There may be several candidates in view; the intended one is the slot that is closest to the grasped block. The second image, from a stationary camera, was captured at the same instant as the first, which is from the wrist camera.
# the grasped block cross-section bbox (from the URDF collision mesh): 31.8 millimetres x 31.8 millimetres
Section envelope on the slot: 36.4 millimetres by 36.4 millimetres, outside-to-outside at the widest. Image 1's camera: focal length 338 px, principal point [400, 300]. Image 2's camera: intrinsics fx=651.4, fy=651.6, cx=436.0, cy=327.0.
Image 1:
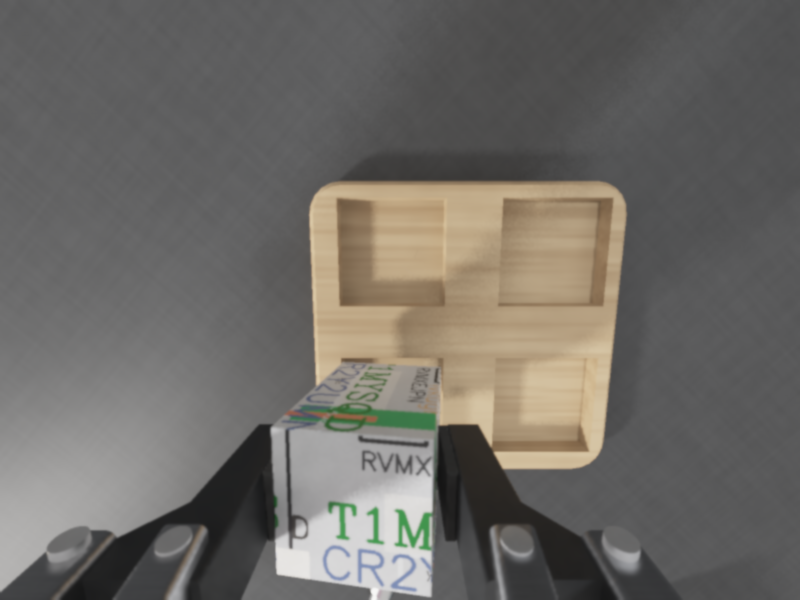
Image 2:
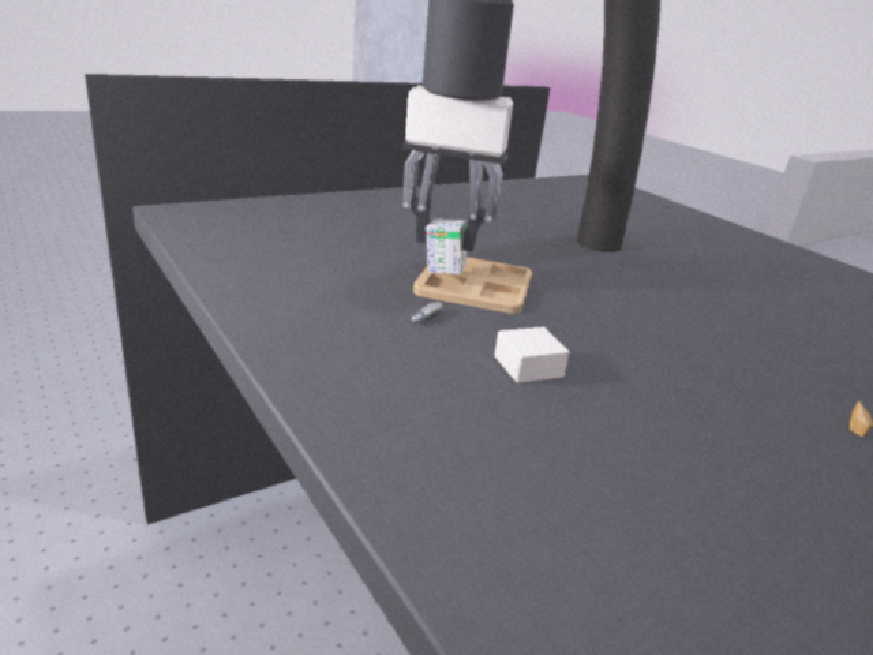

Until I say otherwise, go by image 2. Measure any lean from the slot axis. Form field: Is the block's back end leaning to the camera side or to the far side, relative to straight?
The back end leans 4° to the far side.
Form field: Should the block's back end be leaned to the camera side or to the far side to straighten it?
The back end should be leaned 4° to the camera side.
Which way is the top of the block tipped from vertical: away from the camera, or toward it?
away
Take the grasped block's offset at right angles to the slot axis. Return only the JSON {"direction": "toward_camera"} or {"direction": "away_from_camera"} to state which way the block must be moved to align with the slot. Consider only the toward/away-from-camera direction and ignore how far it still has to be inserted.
{"direction": "toward_camera"}
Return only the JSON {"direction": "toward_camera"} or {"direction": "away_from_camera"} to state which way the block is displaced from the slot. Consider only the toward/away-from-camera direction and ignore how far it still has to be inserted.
{"direction": "away_from_camera"}
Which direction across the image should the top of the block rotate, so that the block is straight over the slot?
Right
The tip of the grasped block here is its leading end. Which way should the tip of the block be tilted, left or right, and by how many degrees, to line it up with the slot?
Left, 8 degrees
